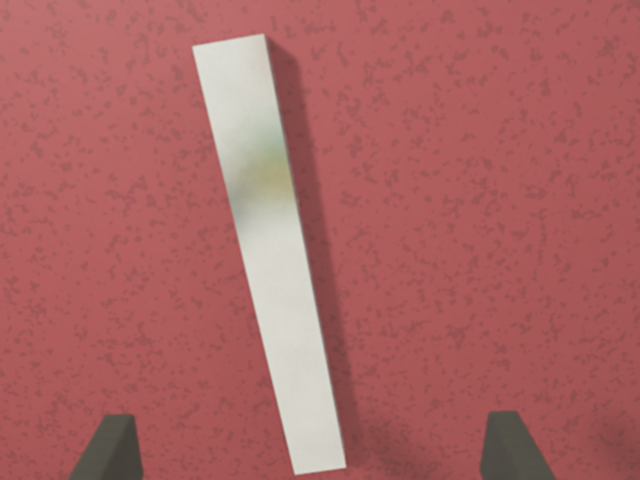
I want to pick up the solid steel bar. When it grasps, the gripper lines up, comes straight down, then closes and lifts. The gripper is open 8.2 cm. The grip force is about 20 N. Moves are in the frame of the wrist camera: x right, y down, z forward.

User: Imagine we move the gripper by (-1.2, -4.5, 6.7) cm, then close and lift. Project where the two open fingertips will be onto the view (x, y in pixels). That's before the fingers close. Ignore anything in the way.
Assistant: (173, 250) and (390, 249)

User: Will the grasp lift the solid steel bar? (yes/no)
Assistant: yes
